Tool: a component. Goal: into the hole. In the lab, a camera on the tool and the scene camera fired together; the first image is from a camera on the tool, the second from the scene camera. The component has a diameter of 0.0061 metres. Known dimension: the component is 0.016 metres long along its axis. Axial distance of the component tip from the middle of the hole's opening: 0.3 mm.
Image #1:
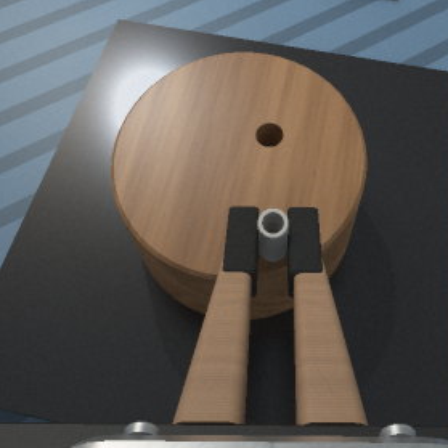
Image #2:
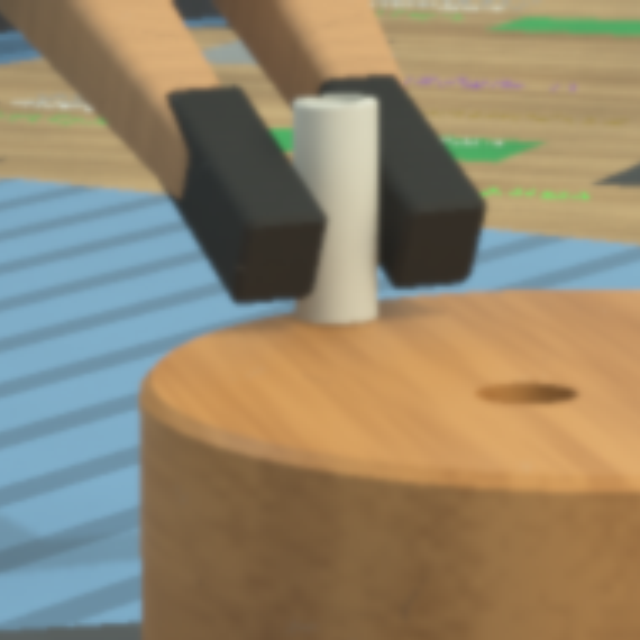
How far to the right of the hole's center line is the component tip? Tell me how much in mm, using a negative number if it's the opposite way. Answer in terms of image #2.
-13.5

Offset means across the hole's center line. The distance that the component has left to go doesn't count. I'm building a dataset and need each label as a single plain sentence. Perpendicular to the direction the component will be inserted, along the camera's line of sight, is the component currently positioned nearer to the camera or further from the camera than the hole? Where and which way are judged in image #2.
It is positioned further from the camera.

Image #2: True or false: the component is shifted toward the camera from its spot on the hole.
False

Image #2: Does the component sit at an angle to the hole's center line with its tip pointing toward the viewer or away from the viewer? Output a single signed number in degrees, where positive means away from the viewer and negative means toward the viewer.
-2
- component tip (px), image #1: (273, 247)
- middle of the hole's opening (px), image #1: (269, 134)
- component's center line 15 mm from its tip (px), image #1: (273, 224)
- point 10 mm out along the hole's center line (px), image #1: (269, 113)
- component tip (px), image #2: (335, 316)
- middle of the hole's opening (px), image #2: (526, 393)
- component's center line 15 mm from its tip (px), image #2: (334, 112)
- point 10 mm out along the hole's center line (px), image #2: (529, 246)
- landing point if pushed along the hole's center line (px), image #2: (335, 320)
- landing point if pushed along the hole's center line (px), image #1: (273, 248)
